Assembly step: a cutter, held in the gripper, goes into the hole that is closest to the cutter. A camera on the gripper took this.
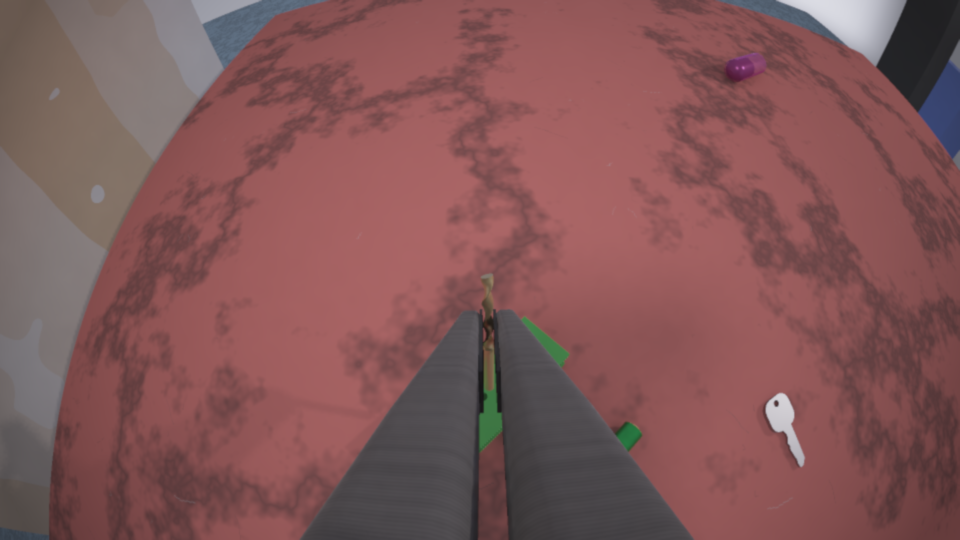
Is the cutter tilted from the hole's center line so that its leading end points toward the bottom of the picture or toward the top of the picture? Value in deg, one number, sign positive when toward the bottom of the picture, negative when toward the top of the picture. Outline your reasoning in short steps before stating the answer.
Leading end at (489, 387)
50 mm back along its center line: (487, 285)
If it were straight, that would be at (482, 343)
The difference has a component of 63.1 px toward the top of the picture
At about 3.49 px/mm, that's 63.1 / 3.49 = 18.1 mm
Its top leans asin(18.1 / 50) = 21° that way, so its leading end points toward the bottom of the picture
Final answer: 21
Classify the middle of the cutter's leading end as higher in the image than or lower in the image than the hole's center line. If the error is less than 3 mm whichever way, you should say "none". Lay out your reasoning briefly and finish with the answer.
Leading end at (489, 387), hole at (482, 396)
Gap along the axis ≈ 14.6 mm
Pushed straight in, it lands at (490, 395)
Its miss has a component of 1.4 px toward the top of the picture
Scale that way ≈ 2.37 px/mm
Offset = 1.4 / 2.37 = 0.6 mm
Final answer: none
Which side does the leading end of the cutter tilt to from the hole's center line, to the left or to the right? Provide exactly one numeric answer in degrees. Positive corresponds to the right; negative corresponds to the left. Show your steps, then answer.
Leading end at (489, 387)
50 mm back along its center line: (487, 285)
If it were straight, that would be at (482, 343)
The difference has a component of 4.8 px to the right
At about 3.82 px/mm, that's 4.8 / 3.82 = 1.3 mm
Its top leans asin(1.3 / 50) = 1° that way, so its leading end points to the left
Final answer: -1
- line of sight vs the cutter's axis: 34°
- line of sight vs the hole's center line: 12°
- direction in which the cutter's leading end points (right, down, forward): [0.03, 0.78, 0.62]
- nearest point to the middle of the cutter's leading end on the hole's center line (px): (480, 388)
